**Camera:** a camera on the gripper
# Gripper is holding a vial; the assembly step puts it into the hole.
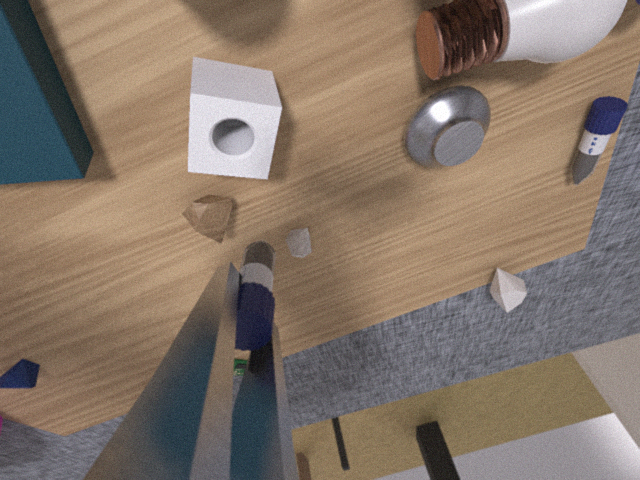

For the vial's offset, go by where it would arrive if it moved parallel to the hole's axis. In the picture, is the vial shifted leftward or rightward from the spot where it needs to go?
It's shifted rightward.
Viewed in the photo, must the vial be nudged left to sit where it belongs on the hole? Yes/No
Yes
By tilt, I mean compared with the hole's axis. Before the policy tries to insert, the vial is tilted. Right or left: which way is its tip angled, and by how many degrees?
Right, 9 degrees
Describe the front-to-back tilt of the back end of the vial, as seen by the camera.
Leaning toward the camera
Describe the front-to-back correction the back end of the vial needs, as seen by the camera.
Leaning away from the camera
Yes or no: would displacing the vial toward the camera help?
Yes
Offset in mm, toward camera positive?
-37.1 mm
